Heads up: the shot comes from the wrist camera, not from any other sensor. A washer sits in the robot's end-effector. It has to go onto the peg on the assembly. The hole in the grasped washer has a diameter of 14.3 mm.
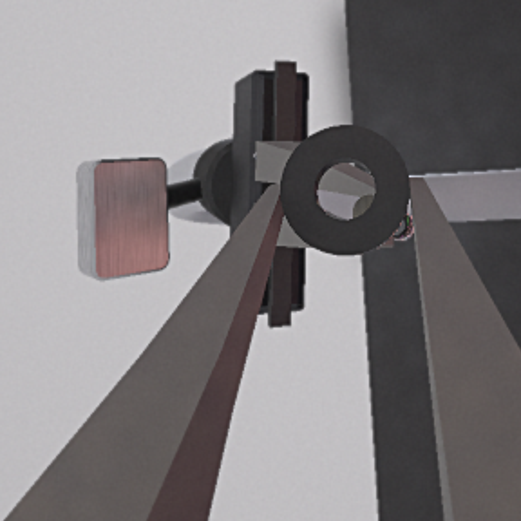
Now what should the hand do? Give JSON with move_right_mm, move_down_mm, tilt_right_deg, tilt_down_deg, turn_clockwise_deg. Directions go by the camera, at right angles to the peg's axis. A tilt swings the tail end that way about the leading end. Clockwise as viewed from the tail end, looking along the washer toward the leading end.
{"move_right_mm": 3.2, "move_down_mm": 3.9, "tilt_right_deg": -5, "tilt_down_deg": 1, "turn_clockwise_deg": 0}
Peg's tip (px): [369, 212]
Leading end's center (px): [347, 191]
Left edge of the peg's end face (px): [352, 212]
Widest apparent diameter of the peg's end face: 36 px
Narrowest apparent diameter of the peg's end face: 35 px
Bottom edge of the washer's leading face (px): [346, 256]
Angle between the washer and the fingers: 33°
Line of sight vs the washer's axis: 8°
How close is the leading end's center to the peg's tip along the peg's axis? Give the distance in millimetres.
Unclear from nearly end-on: about 3 to 21 mm. A side view would settle it.
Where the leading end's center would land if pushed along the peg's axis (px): [358, 197]
